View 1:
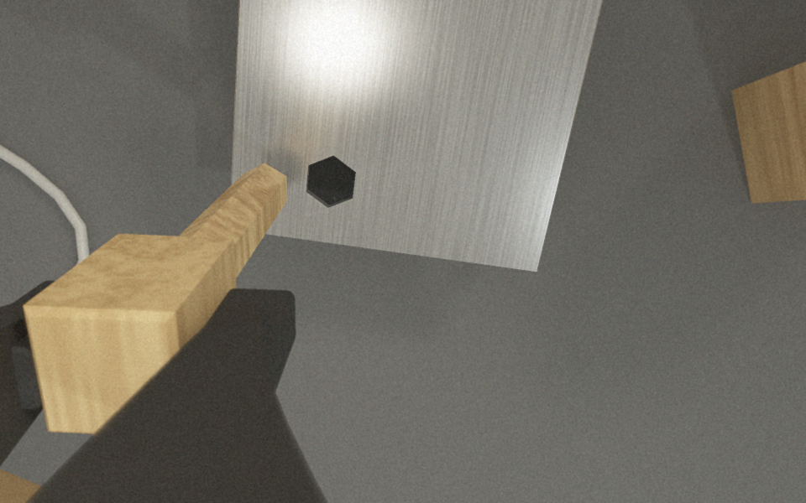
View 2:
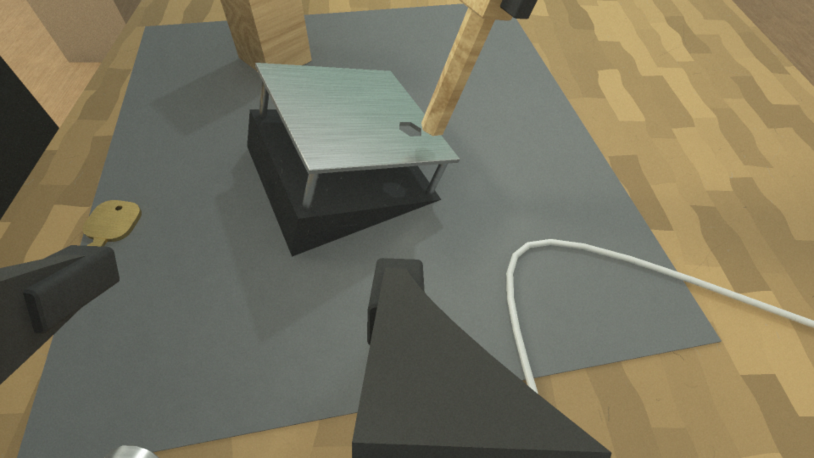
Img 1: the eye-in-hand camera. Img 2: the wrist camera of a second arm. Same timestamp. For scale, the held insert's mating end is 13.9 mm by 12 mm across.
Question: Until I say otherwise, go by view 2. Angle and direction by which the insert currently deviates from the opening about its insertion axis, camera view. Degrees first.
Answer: 6° counterclockwise
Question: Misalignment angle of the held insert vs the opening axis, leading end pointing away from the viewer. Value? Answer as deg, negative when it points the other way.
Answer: 0
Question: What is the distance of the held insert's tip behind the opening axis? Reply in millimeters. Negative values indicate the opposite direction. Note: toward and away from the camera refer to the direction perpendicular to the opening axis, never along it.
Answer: -11.9
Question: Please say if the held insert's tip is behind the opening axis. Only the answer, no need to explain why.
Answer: No
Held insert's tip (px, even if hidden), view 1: (265, 186)
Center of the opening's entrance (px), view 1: (330, 182)
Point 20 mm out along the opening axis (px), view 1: (321, 201)
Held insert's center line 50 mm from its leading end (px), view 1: (211, 251)
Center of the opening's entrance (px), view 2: (410, 129)
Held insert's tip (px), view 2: (431, 130)
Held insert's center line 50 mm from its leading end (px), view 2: (467, 45)
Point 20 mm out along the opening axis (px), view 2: (421, 100)
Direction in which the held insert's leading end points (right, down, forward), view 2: [-0.32, 0.66, 0.68]
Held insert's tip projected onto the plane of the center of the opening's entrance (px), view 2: (424, 146)
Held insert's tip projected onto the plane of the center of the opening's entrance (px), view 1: (274, 176)
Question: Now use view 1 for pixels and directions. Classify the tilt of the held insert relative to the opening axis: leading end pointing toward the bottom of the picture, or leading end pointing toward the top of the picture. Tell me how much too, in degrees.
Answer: 0 deg
